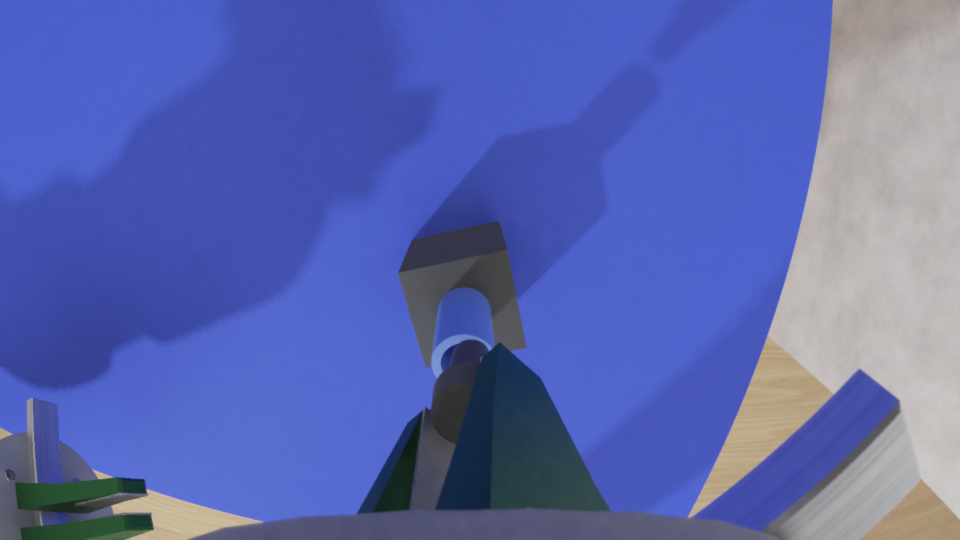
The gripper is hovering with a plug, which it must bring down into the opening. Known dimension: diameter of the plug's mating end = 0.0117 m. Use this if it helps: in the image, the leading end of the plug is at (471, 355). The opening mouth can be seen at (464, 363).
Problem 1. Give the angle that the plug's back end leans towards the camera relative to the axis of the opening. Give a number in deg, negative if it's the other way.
1
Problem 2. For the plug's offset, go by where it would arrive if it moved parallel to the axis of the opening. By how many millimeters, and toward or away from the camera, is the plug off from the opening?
6 mm toward the camera.
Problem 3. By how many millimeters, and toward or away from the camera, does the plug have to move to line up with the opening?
6 mm away from the camera.
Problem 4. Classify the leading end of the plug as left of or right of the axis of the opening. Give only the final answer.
Right
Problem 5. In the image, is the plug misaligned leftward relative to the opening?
No
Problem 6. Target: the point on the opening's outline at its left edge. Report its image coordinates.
(440, 363)
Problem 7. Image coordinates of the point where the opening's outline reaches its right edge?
(487, 363)
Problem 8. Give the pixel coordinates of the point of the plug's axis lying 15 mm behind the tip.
(471, 388)
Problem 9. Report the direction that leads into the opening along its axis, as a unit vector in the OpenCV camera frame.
[-0.03, -0.32, 0.95]
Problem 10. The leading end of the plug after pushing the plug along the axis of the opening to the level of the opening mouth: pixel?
(470, 342)
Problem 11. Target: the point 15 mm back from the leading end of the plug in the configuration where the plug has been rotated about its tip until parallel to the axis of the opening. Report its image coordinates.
(471, 388)
